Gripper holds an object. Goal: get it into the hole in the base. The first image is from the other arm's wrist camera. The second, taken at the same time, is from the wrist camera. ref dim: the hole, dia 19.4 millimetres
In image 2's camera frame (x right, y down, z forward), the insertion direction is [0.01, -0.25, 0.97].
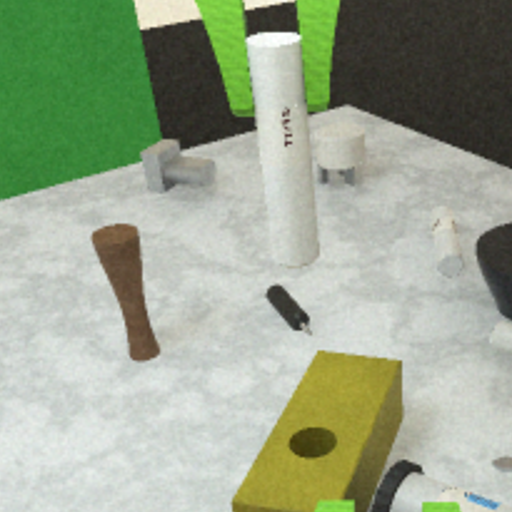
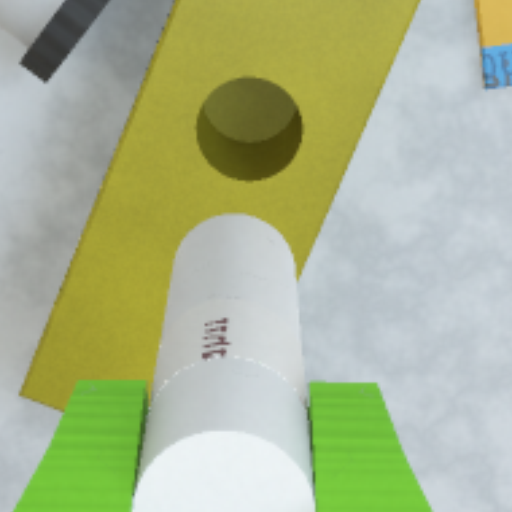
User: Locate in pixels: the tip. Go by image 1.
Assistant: (297, 257)
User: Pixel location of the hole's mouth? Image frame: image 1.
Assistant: (312, 442)
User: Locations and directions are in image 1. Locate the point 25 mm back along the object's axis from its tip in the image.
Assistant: (289, 187)
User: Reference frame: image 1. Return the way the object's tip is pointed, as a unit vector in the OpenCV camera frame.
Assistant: [0.03, 0.79, 0.61]
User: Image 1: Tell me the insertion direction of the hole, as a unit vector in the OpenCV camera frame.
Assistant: [0.03, 0.79, 0.61]
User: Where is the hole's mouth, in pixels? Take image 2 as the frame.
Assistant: (249, 129)
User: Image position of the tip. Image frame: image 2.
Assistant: (234, 270)
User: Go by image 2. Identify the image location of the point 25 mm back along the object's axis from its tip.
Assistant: (231, 336)
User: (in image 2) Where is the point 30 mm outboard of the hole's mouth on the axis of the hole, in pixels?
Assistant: (248, 169)
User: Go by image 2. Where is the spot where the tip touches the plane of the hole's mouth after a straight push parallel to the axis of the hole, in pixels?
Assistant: (240, 130)
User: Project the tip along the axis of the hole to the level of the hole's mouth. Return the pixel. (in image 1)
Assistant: (316, 441)
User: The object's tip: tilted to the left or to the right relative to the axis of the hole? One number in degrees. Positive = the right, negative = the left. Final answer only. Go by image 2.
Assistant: 0
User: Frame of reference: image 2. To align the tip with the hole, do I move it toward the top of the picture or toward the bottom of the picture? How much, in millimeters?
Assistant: 0 mm
